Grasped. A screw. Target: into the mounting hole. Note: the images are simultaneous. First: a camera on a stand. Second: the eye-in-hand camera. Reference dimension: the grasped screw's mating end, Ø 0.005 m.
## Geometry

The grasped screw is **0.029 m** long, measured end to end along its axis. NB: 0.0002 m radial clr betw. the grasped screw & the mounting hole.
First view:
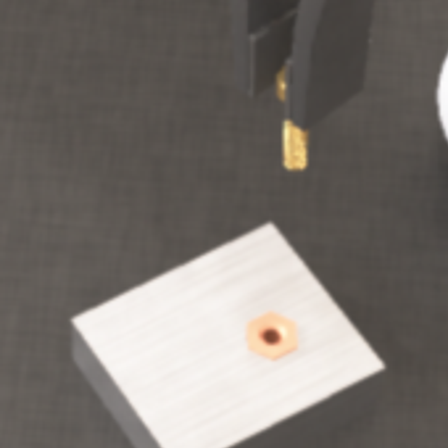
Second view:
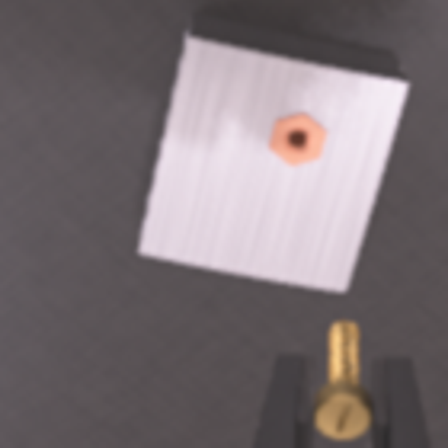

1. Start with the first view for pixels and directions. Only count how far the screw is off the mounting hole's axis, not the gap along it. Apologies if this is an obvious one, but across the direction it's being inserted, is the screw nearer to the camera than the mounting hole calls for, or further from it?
nearer
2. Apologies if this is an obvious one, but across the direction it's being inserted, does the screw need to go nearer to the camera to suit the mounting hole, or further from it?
further
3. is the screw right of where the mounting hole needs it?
yes
